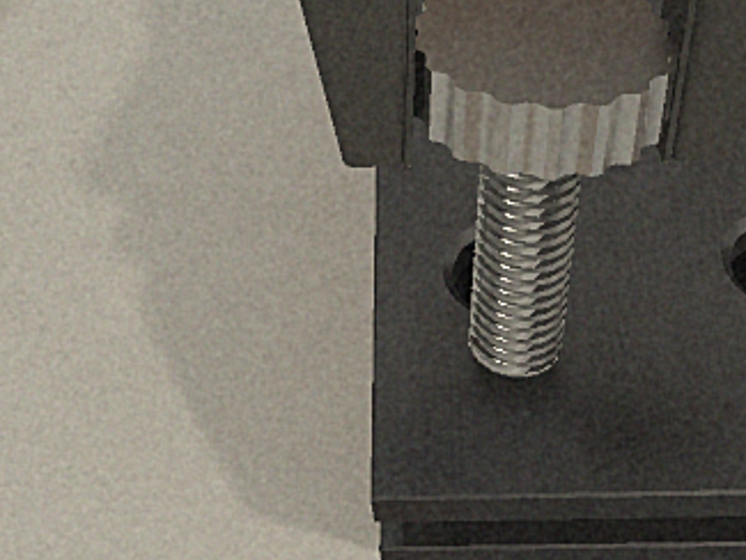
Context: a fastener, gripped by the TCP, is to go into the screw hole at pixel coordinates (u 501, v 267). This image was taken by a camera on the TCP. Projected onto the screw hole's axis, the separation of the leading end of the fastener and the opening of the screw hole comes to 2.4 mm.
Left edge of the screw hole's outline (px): (452, 266)
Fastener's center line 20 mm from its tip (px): (525, 224)
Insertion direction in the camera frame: [0.08, 0.69, 0.72]
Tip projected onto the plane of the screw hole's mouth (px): (514, 355)
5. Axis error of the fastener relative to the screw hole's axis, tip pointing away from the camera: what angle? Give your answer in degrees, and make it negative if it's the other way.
-14
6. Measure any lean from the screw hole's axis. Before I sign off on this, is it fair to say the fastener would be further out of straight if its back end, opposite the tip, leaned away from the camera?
Yes
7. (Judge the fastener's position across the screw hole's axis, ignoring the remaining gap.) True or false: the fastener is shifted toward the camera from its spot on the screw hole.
True
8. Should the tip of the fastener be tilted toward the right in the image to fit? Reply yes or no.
yes
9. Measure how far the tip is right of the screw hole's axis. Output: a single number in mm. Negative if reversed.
+2
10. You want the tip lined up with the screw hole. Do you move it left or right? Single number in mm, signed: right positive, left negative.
-2
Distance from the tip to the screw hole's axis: 14 mm
